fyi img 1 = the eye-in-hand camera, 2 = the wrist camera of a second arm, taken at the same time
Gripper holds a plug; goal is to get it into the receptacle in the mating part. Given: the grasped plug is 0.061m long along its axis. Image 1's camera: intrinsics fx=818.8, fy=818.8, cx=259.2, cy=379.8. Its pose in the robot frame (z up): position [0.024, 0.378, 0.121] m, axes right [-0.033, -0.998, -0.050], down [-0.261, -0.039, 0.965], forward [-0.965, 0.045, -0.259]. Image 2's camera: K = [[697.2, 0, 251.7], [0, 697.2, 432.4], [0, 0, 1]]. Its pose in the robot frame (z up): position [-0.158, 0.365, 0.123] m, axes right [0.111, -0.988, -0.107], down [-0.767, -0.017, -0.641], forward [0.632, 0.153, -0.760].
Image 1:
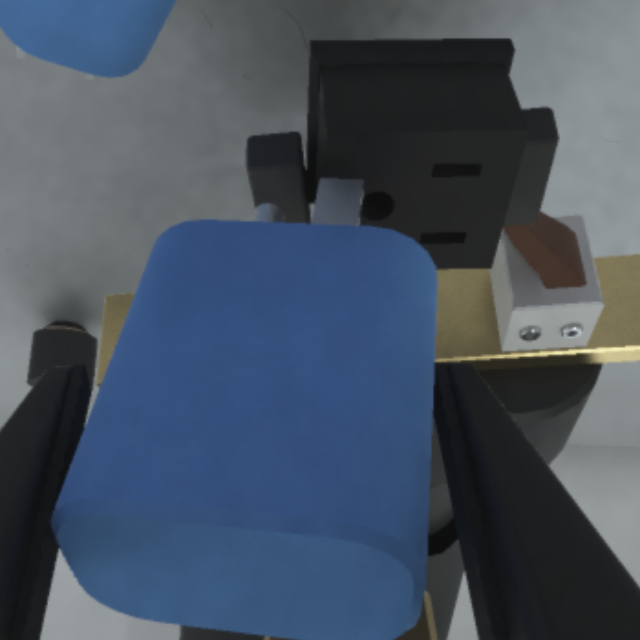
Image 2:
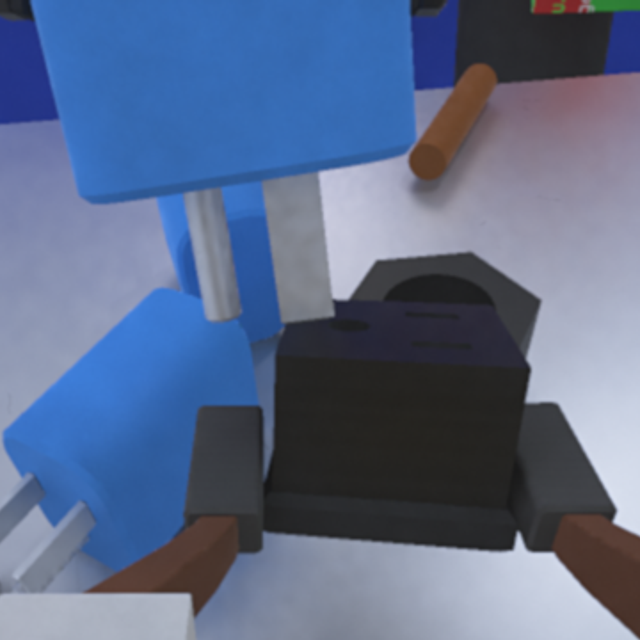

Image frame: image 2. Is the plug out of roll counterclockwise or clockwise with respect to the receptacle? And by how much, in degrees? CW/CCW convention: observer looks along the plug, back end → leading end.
Counterclockwise, 4 degrees

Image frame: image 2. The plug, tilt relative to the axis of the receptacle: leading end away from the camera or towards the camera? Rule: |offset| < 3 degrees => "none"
none

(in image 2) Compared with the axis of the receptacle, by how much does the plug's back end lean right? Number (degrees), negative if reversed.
-9

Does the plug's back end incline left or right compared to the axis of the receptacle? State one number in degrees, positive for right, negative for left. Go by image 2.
-9

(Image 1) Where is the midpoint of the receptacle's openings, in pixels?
x=415, y=206

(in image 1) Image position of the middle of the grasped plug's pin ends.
x=308, y=215

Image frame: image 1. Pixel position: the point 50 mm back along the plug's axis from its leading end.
x=252, y=496

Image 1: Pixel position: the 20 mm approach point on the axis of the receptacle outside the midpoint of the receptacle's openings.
x=433, y=299

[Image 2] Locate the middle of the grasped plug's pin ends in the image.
x=268, y=312

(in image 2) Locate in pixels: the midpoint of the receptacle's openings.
x=395, y=327

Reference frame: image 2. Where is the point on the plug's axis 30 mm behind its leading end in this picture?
x=230, y=51

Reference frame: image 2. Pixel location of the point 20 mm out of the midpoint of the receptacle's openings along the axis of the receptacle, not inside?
x=411, y=159

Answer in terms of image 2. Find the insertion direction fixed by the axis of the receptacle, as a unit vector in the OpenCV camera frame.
[0.00, 0.90, 0.43]

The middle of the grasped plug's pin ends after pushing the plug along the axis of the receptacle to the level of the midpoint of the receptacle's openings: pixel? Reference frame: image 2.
x=268, y=322

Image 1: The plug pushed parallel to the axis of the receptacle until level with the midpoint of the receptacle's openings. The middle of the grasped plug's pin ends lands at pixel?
x=307, y=209
